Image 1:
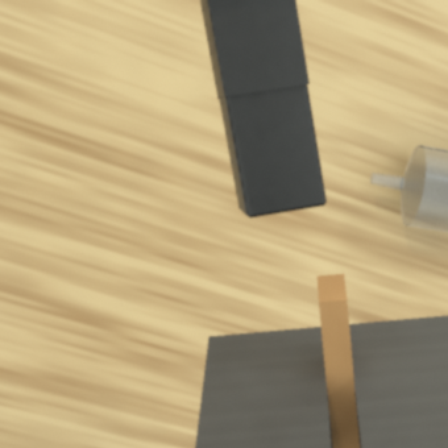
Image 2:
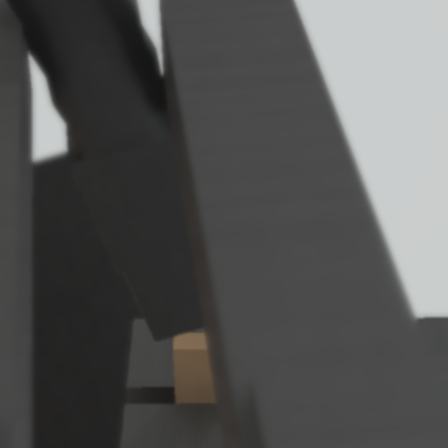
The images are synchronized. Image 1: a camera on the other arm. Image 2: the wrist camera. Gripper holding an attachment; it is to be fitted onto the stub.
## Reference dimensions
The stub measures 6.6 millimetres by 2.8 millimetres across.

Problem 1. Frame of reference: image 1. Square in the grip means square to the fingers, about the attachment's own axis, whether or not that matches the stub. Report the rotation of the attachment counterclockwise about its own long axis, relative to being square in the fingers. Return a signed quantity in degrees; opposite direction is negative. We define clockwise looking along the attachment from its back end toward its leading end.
+1
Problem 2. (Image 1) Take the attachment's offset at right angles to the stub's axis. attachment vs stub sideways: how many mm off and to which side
4.1 mm, left
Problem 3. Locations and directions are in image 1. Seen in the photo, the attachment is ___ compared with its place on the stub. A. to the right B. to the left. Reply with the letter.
B
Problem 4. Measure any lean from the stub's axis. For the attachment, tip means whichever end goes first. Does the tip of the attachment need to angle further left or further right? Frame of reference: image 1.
Further left
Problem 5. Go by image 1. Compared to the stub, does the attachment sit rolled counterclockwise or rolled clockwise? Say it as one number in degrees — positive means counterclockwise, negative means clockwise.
+8
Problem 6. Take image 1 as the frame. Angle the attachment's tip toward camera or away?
away
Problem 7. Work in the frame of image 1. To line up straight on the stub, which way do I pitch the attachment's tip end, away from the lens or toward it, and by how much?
Away from the lens, 15°
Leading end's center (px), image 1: (281, 208)
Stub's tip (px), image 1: (331, 287)
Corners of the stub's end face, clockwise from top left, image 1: (316, 275), (344, 273), (347, 299), (318, 302)
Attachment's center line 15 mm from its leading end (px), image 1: (254, 49)
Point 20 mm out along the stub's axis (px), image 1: (313, 90)
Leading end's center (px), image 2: (199, 306)
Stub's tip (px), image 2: (201, 341)
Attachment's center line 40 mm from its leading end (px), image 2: (80, 16)
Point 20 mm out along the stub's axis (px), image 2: (197, 203)
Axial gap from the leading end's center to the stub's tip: 0.89 cm
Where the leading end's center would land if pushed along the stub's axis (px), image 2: (201, 365)
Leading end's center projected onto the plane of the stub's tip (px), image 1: (290, 291)
